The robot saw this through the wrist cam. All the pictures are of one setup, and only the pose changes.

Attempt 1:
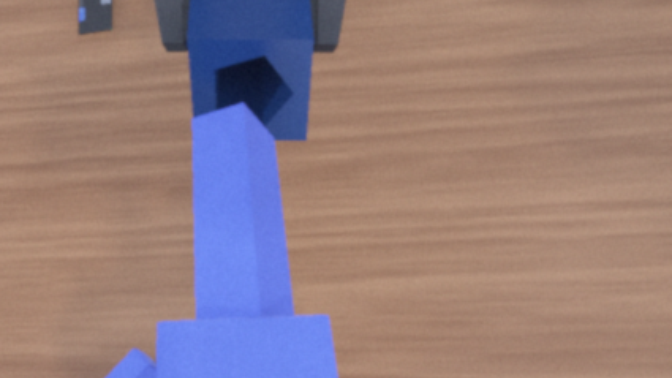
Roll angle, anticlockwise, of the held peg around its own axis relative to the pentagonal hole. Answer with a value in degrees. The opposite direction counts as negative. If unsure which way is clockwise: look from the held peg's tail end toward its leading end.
0
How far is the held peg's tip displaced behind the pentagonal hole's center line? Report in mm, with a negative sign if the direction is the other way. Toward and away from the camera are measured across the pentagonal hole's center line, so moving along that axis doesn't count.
0.6
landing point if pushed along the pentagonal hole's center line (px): (230, 94)
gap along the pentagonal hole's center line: 15.8 mm

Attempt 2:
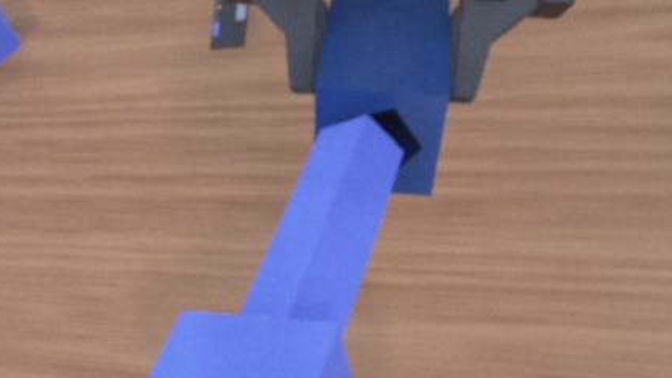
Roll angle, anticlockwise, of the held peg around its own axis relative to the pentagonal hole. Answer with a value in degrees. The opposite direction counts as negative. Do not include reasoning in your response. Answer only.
12
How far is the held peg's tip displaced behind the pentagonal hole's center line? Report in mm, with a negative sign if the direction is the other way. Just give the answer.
0.1
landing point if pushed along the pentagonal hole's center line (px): (361, 144)
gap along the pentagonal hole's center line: 1.5 mm

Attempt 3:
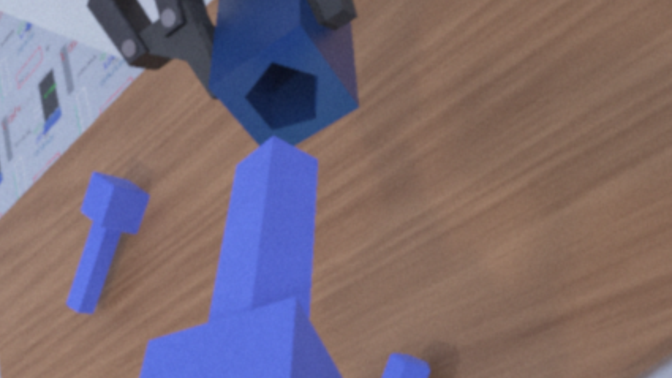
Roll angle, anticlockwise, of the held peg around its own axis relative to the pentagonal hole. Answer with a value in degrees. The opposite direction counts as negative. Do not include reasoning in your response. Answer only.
-11
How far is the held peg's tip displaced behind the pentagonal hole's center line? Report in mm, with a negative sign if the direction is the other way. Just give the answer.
1.6
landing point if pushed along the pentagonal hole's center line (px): (279, 103)
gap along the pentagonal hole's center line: 28.5 mm
